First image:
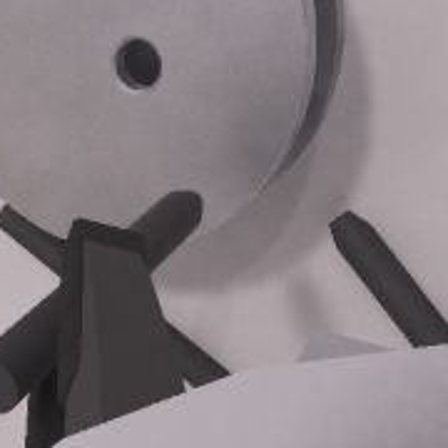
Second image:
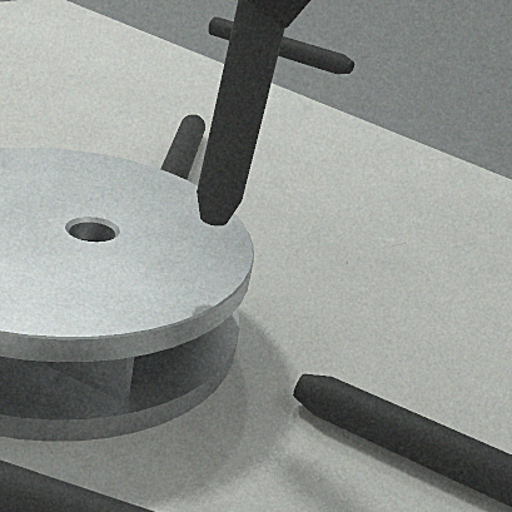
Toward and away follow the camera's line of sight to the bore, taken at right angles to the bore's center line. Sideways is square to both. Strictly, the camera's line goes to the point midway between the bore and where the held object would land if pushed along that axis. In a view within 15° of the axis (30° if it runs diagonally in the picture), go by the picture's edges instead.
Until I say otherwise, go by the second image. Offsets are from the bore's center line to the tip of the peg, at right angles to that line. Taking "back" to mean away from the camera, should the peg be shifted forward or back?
back

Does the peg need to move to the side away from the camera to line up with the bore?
Yes

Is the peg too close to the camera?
Yes.

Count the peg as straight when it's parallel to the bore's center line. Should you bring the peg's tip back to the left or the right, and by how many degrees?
The right, 3°

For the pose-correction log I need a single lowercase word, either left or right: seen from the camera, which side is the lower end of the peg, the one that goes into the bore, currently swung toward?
left

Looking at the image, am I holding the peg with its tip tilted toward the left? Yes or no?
Yes

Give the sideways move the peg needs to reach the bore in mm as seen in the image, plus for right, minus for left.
-25.1 mm
